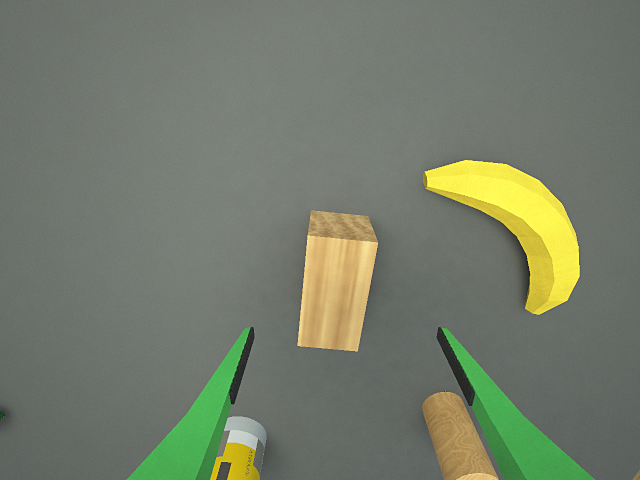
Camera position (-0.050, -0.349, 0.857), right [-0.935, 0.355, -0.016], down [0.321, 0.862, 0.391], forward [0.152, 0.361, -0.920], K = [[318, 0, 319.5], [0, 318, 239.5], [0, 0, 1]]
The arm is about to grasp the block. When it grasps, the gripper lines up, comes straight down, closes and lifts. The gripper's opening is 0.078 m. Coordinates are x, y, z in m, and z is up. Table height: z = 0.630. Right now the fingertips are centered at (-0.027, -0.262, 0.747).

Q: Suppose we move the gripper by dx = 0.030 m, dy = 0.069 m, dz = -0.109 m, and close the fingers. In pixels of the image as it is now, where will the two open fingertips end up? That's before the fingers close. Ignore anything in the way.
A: (283, 318) and (376, 318)

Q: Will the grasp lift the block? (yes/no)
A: no

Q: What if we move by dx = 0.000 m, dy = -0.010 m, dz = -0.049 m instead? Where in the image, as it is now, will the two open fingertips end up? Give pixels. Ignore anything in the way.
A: (264, 260) and (404, 260)

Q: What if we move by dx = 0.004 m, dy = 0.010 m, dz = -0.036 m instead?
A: (269, 305) and (413, 305)

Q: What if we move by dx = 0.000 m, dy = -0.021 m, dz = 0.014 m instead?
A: (221, 313) and (436, 314)

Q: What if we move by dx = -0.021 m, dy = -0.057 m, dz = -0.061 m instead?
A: (266, 164) and (414, 163)

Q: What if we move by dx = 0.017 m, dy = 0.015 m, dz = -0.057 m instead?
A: (258, 296) and (385, 296)

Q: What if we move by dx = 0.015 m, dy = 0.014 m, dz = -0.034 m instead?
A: (253, 318) and (395, 318)

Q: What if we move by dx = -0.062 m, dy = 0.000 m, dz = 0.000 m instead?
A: (394, 288) and (592, 288)

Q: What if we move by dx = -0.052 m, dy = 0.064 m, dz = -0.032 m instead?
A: (395, 354) and (534, 355)
